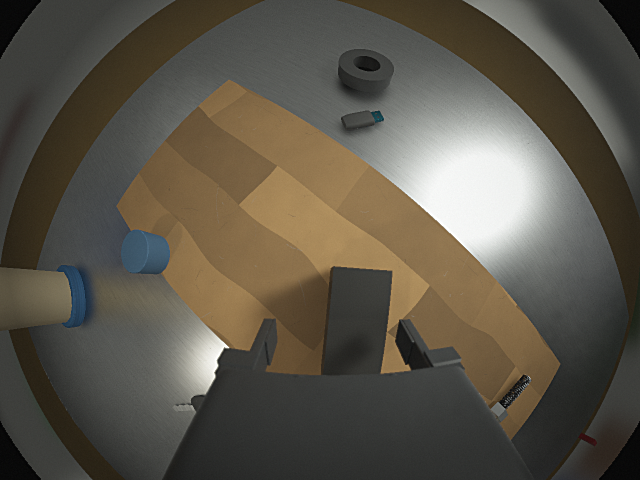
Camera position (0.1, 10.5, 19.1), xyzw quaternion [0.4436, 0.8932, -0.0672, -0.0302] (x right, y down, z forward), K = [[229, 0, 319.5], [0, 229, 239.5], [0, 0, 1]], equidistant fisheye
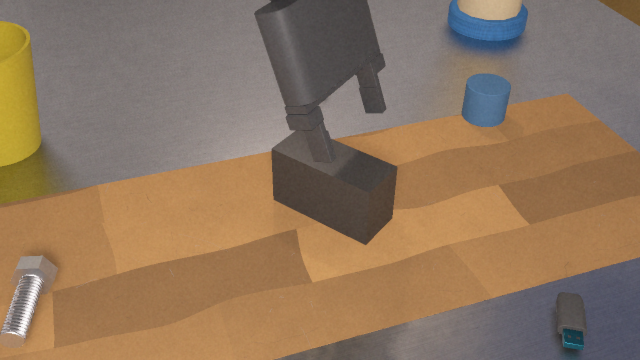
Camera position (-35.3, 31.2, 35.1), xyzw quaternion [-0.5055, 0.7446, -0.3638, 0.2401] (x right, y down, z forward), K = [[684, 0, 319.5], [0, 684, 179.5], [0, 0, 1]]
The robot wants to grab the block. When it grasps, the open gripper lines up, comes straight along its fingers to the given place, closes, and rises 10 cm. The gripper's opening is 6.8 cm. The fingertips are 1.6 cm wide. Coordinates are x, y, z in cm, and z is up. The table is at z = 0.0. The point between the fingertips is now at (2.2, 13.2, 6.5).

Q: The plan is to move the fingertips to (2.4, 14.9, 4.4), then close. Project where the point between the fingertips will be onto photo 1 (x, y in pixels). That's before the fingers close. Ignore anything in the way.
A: (354, 341)

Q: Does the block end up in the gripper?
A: Yes.

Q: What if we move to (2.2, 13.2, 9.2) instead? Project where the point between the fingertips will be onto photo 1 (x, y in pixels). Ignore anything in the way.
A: (342, 346)

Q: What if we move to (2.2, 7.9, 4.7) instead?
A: (269, 275)
